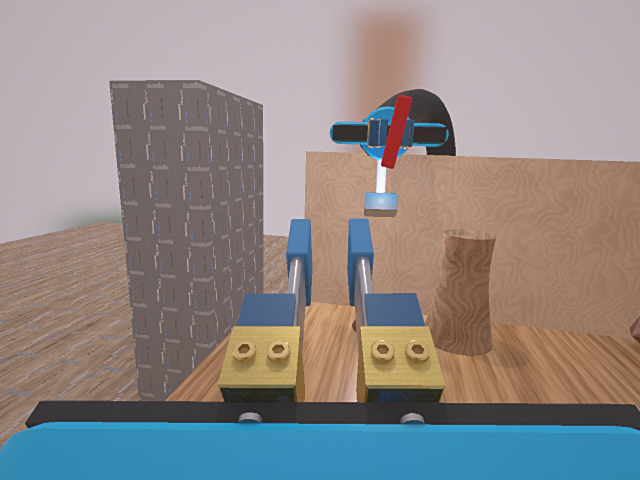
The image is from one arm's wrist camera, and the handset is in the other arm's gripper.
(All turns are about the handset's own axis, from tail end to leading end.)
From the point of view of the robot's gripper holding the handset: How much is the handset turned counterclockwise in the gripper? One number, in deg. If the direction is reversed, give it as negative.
10
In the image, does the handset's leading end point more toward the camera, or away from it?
toward
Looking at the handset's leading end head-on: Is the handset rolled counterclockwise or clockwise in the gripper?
clockwise
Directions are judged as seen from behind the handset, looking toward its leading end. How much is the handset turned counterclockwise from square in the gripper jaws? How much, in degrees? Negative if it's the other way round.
10
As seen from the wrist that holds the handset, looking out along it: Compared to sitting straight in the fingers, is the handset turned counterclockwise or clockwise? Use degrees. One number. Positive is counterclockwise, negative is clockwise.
10
